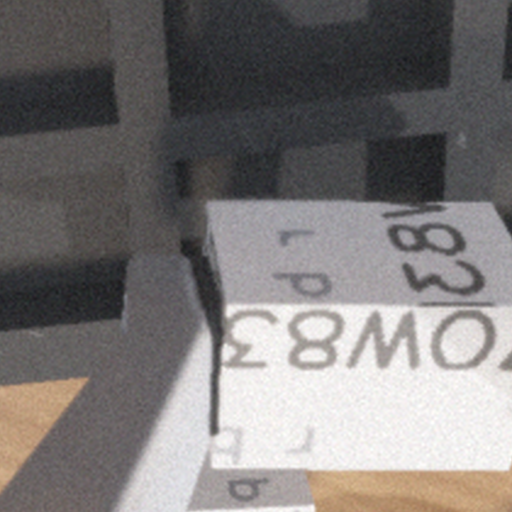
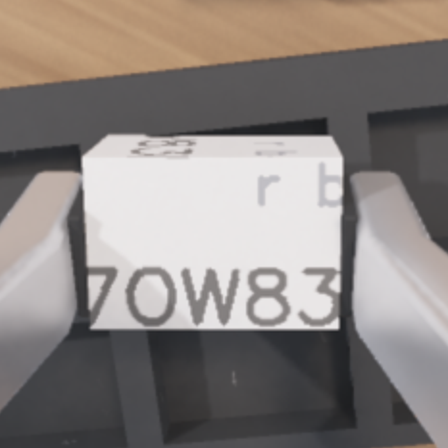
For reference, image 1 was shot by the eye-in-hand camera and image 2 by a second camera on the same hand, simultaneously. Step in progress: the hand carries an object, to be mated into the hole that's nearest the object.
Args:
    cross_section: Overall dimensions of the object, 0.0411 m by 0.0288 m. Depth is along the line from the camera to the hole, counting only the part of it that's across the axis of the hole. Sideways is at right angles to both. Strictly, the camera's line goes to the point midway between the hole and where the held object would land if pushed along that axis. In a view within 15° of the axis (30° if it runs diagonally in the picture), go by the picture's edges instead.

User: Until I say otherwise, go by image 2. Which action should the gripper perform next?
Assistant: Roll the object 7° anticlockwise, as seen from its rear end. Move the object 1.1 mm to the right and 0.8 mm toward the bottom of the picture. Then slide it straight in.

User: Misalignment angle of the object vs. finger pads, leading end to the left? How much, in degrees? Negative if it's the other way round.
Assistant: 0
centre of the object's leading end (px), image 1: (337, 280)
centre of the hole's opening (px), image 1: (311, 225)
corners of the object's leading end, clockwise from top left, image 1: (206, 200), (490, 202), (457, 354), (195, 352)
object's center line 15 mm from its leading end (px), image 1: (360, 348)
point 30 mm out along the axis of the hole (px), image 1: (360, 354)
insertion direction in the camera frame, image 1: [-0.03, -0.46, 0.89]
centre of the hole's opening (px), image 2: (230, 201)
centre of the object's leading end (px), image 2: (220, 212)
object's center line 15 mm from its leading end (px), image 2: (216, 232)
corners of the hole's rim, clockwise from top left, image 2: (117, 139), (327, 117), (341, 261), (138, 281)
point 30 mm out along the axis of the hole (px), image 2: (218, 240)
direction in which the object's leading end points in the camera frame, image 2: [0.00, -0.22, 0.97]
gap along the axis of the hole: 12.9 mm
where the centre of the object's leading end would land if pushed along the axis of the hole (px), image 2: (225, 197)
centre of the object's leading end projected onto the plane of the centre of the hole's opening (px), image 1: (317, 229)
